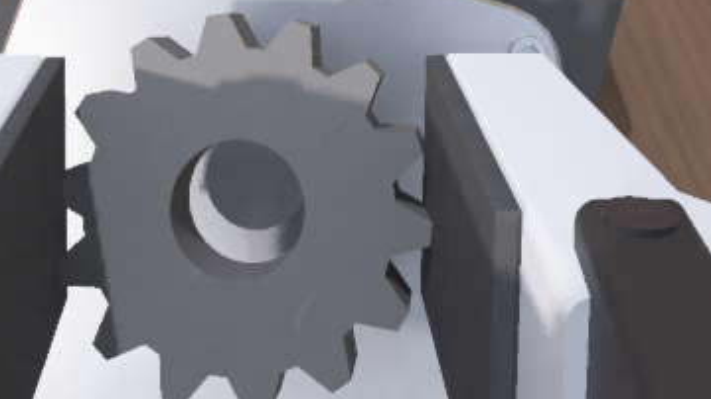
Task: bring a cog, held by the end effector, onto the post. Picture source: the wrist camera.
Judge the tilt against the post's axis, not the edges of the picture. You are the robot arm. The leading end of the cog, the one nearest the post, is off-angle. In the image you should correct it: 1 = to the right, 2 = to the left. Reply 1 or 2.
2
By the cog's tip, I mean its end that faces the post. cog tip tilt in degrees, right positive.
5
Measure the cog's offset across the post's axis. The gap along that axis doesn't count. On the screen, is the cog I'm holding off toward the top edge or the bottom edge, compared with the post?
bottom
